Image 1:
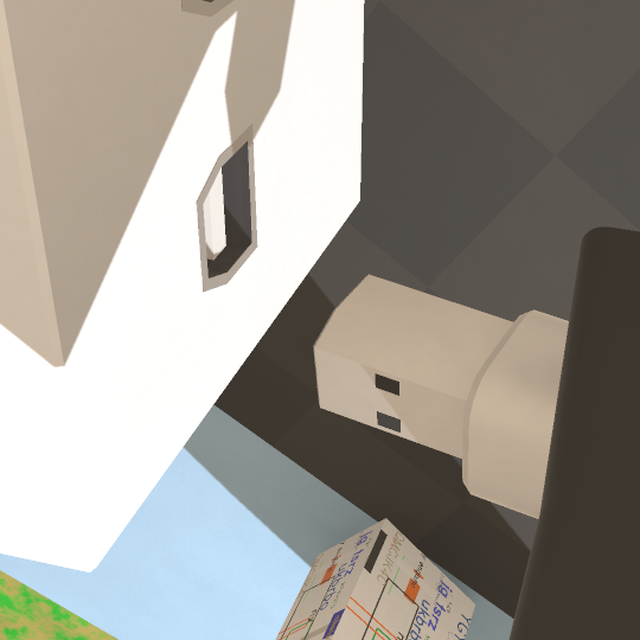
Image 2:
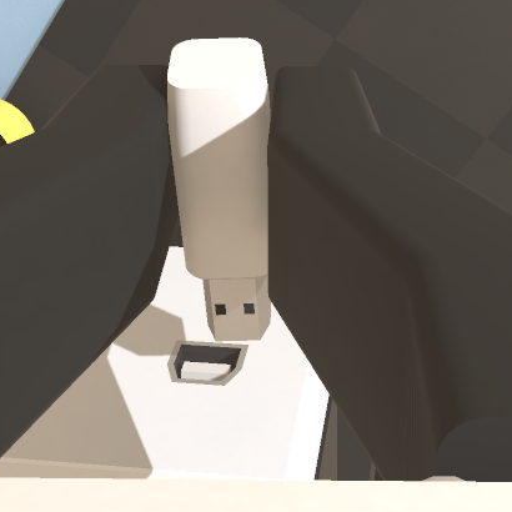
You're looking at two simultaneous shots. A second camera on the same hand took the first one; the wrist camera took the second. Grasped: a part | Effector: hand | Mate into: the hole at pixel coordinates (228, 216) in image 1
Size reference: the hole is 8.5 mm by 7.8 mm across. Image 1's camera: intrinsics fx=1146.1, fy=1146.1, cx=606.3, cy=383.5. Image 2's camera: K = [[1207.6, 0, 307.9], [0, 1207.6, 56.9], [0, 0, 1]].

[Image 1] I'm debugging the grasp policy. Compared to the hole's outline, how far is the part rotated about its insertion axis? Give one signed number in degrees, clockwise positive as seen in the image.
-7°

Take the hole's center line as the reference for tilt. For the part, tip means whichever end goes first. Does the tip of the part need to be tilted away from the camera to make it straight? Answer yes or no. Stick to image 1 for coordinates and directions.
no

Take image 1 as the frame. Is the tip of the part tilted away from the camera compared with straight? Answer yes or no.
yes

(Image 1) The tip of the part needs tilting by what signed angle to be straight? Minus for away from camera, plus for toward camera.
+10°

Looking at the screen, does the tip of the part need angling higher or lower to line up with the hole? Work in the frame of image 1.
Lower

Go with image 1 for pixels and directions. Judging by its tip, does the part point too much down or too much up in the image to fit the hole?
up

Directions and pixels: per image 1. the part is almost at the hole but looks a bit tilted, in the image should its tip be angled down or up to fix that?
its tip should be angled down.

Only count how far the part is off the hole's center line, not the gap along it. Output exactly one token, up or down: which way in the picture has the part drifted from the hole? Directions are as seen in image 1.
down

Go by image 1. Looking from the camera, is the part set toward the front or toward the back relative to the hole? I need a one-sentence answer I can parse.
It is set toward the front.
